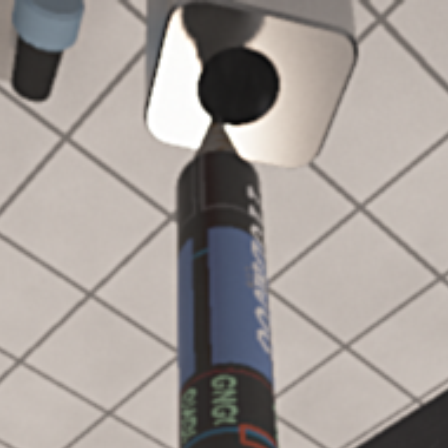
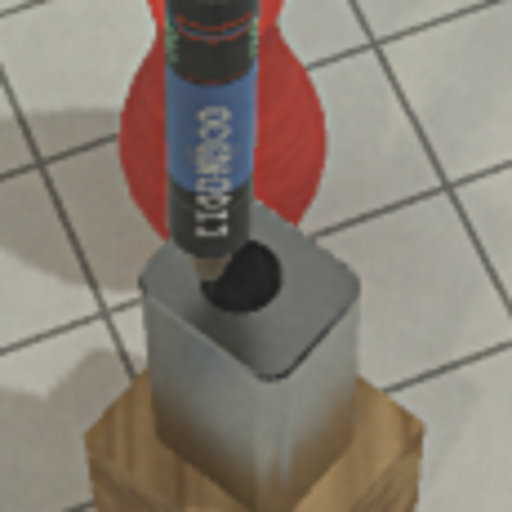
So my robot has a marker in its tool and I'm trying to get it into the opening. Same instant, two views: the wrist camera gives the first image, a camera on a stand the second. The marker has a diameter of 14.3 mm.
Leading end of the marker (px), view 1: (215, 117)
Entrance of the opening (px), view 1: (237, 88)
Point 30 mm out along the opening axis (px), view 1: (243, 205)
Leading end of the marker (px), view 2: (209, 286)
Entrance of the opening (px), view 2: (240, 275)
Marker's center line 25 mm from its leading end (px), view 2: (209, 209)
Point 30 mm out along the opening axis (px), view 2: (237, 191)
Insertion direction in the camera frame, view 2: [0.00, 0.47, 0.88]
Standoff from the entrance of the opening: 1.2 mm
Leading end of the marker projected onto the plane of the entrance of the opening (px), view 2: (209, 289)
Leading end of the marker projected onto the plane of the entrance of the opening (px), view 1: (215, 113)
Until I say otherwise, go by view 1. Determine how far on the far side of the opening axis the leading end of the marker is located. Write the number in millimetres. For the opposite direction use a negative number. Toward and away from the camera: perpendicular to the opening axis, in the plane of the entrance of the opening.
4.5
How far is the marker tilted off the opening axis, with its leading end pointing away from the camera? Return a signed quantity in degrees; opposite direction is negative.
3.9
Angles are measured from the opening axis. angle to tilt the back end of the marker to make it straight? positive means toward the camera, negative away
-3.9°
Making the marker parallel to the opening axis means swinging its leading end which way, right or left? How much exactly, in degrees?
0.4° right
